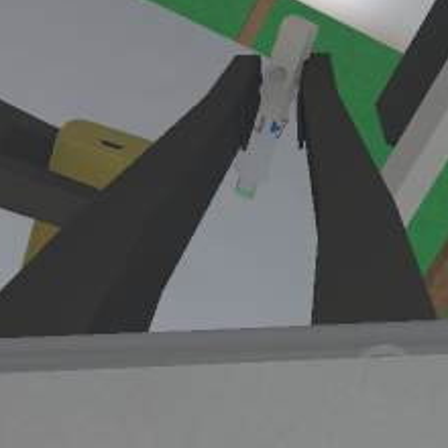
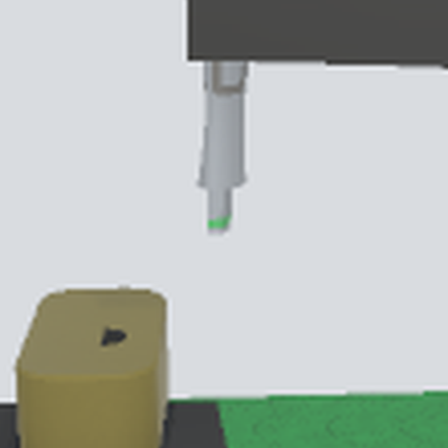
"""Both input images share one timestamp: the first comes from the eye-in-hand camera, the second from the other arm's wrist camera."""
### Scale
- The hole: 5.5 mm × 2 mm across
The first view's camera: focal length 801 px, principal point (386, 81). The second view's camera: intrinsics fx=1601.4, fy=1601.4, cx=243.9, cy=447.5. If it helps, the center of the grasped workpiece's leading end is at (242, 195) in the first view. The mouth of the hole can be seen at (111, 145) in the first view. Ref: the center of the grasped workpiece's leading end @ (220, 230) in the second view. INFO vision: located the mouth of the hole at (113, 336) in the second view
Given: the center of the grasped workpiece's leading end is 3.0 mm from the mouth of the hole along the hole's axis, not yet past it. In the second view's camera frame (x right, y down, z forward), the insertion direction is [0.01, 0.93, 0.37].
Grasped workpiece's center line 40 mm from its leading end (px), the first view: (296, 36)
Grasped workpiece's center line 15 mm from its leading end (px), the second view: (224, 106)
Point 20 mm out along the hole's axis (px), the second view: (105, 144)
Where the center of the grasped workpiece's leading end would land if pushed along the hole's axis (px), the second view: (220, 254)
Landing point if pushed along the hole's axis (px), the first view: (238, 206)
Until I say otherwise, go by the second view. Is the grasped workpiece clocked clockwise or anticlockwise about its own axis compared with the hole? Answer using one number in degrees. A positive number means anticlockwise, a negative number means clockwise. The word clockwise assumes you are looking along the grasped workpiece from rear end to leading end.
-20
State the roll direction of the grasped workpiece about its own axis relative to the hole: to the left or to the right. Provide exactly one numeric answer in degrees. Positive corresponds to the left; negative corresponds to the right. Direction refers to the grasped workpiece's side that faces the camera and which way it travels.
+20
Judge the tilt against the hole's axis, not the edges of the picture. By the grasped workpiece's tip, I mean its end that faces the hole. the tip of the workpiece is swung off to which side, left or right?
left
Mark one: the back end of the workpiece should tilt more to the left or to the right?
left
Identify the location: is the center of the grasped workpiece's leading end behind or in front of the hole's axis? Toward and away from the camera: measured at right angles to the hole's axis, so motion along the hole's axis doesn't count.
Behind
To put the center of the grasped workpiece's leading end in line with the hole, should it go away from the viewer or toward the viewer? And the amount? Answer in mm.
Toward, 31.7 mm
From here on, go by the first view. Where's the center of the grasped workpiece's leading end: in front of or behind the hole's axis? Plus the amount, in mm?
In front, 12.9 mm
